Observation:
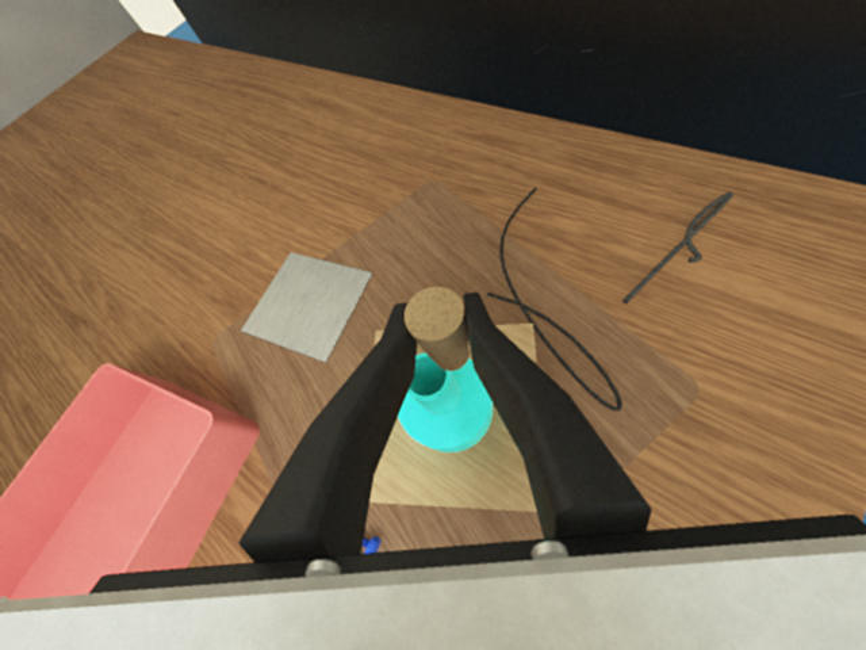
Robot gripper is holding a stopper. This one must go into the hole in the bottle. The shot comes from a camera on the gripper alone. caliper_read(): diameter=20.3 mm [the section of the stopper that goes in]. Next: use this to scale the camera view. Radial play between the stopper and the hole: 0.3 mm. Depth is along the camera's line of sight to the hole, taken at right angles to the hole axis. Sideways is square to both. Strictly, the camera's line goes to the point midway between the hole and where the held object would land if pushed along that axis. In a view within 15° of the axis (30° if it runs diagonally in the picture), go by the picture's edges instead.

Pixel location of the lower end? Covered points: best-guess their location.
(451, 353)

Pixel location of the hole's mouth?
(426, 375)

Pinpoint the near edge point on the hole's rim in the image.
(435, 393)

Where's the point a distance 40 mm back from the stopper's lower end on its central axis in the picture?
(434, 315)

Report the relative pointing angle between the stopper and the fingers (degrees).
57 degrees

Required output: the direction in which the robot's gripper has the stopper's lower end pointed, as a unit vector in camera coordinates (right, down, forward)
[0.20, 0.43, 0.88]

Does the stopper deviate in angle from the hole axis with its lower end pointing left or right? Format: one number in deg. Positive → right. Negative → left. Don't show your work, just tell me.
0

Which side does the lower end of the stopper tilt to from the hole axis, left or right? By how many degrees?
0 degrees

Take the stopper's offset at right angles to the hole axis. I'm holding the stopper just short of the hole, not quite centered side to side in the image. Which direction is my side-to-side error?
Rightward.

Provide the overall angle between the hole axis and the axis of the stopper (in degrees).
1 degree
